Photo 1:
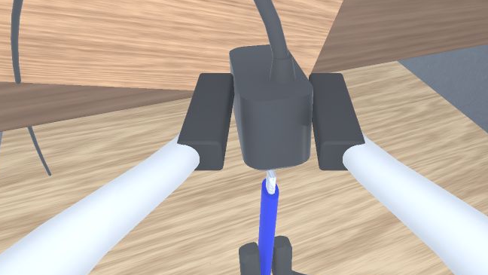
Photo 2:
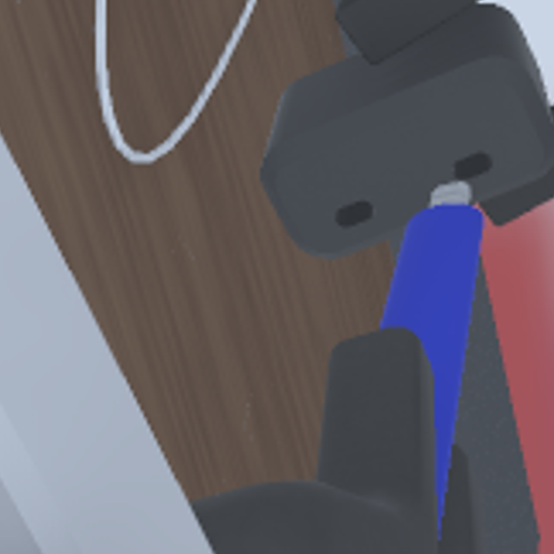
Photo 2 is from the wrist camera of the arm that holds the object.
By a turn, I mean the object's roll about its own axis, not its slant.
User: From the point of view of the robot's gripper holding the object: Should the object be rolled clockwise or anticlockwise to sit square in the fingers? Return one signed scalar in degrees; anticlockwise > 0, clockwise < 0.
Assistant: 0
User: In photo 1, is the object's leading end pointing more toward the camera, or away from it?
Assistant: toward
